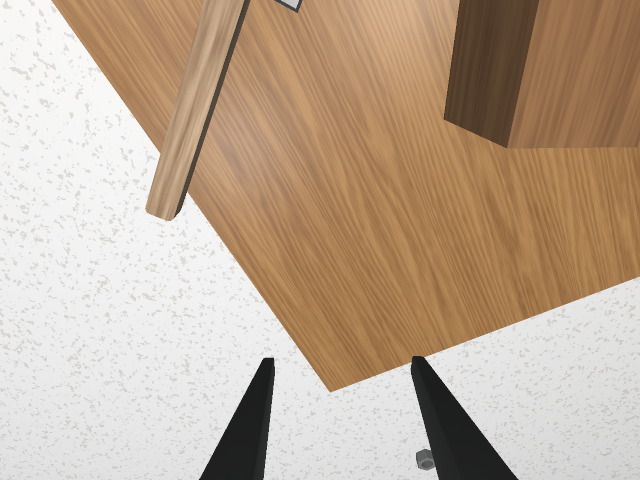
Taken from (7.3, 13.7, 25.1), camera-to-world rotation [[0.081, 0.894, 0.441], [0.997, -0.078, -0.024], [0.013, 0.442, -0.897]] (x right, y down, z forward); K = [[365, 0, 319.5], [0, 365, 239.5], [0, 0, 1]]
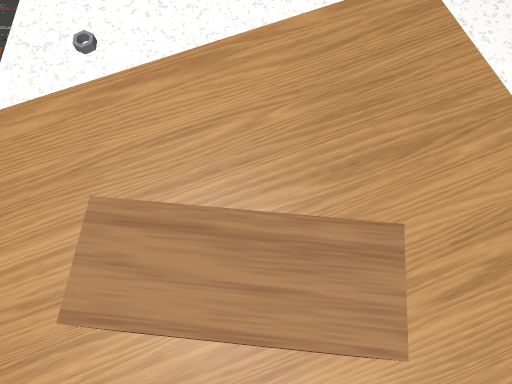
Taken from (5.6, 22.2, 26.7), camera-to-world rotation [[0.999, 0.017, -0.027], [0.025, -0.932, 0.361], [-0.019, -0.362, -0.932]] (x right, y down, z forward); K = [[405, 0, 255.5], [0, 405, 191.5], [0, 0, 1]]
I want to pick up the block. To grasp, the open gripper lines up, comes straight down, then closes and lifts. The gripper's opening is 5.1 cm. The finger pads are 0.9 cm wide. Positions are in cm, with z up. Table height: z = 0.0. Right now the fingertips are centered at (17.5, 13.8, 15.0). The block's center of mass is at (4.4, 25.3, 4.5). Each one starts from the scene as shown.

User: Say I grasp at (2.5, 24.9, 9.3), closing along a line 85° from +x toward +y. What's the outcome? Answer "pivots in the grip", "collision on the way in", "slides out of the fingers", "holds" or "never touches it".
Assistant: never touches it

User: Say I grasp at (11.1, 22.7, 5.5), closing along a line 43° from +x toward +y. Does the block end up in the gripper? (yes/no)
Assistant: no
